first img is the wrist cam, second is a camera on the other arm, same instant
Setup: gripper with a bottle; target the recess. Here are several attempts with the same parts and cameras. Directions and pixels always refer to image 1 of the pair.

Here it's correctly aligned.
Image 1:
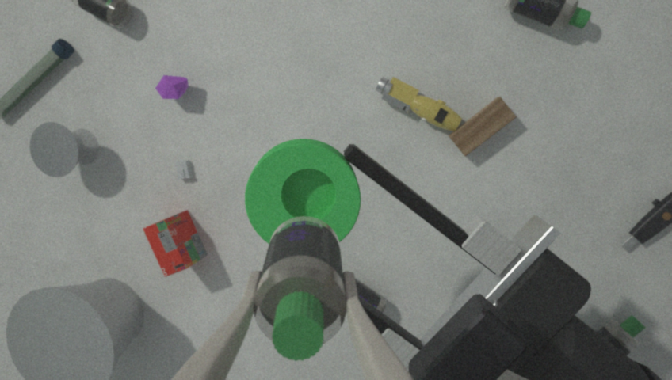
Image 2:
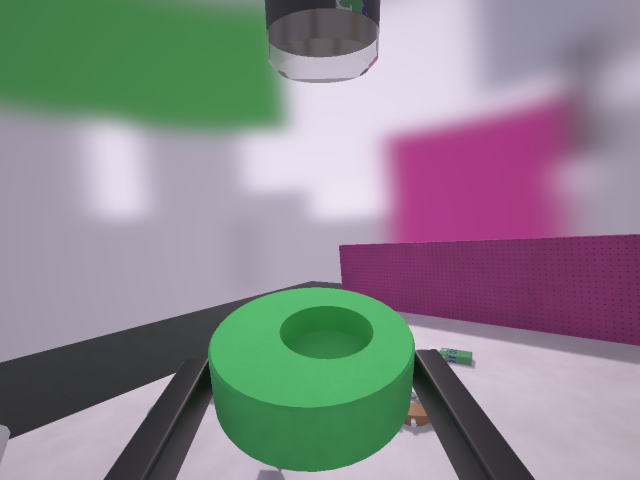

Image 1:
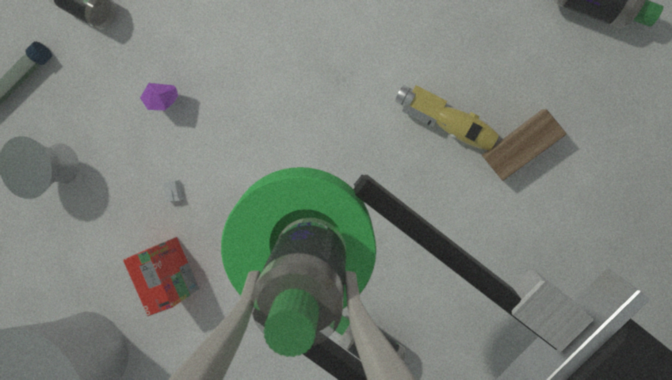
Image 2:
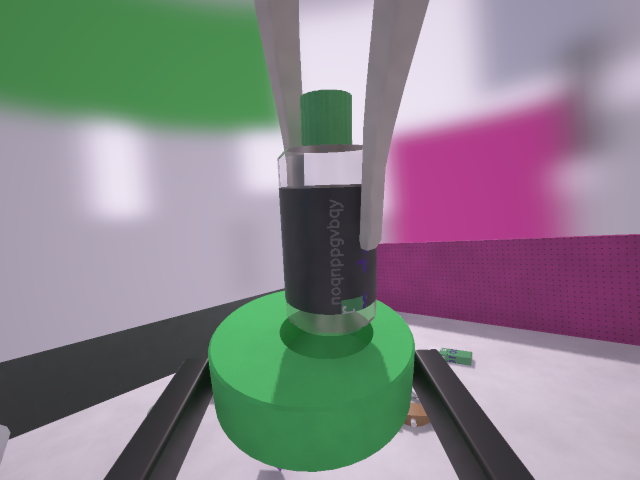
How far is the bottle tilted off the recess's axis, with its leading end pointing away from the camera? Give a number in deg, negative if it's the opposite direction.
1
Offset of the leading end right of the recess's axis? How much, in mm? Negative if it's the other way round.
2.2
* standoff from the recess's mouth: 5.0 mm

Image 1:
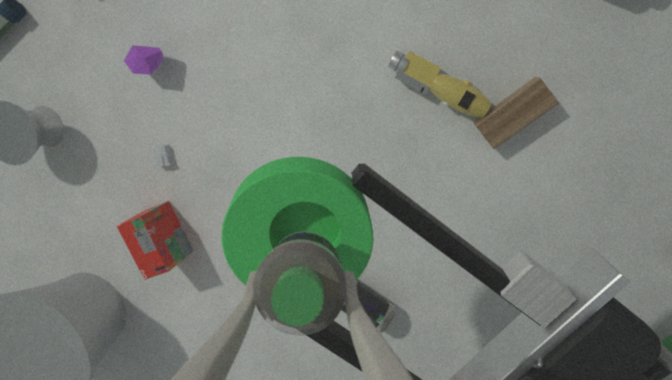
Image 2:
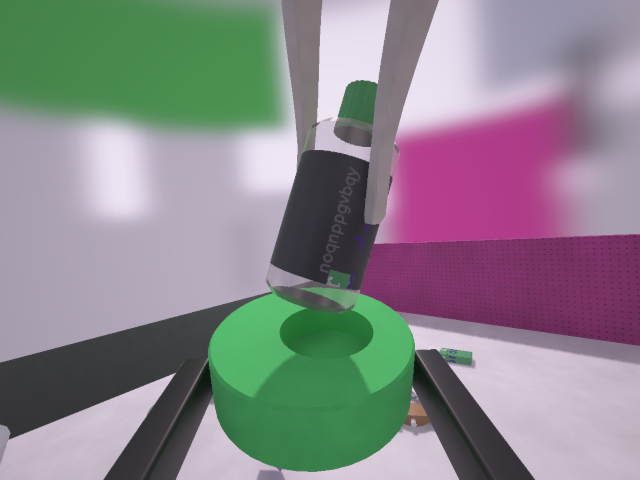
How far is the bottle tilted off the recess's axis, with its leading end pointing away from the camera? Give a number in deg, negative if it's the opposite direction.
23
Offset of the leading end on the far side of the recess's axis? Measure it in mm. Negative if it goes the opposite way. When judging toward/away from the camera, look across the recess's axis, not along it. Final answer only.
6.3
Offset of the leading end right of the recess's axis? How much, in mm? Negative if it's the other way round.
0.6
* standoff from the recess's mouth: 11.7 mm

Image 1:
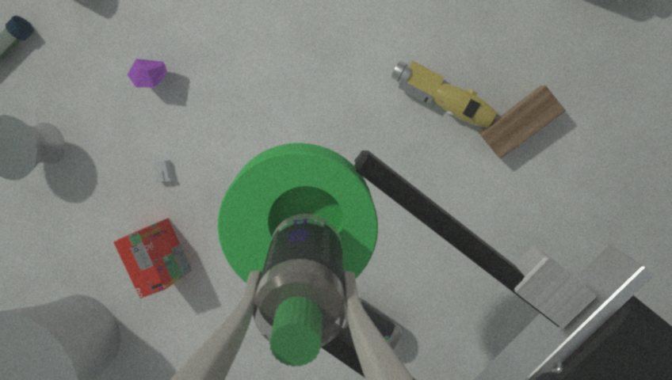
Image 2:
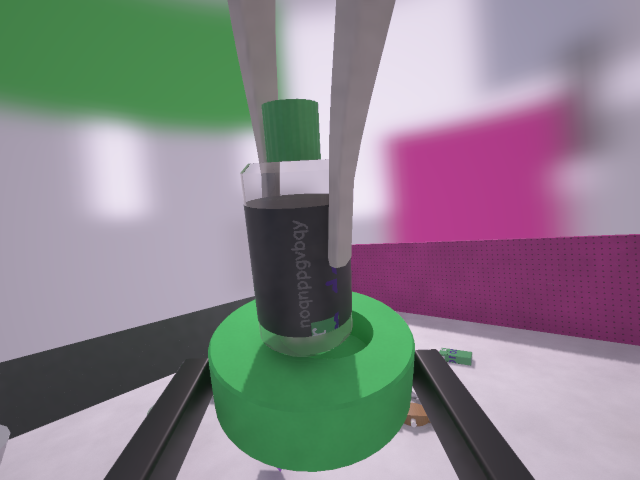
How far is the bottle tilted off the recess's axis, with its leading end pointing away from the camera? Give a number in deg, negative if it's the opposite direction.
-2
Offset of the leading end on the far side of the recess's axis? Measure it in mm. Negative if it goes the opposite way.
7.3
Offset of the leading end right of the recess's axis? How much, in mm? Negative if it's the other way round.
1.0
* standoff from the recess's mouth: 2.3 mm

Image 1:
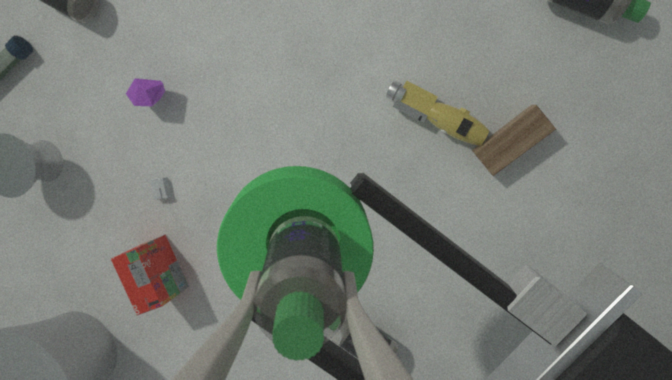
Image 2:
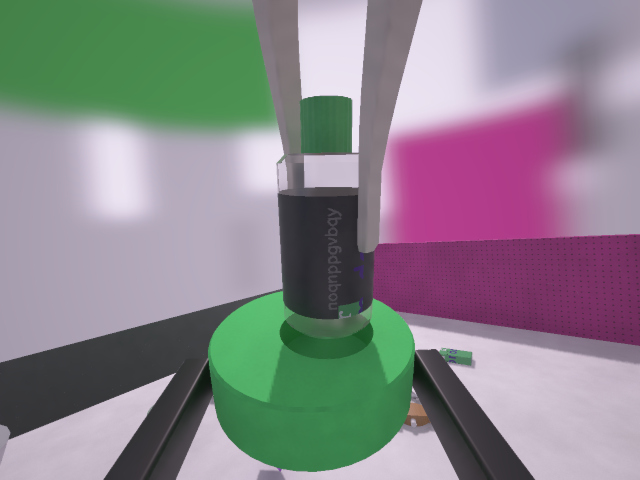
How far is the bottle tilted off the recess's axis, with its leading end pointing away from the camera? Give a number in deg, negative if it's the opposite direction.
0
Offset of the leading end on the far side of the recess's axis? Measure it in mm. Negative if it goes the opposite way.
-0.2
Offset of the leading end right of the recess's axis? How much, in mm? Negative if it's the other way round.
0.5
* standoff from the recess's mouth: 3.8 mm
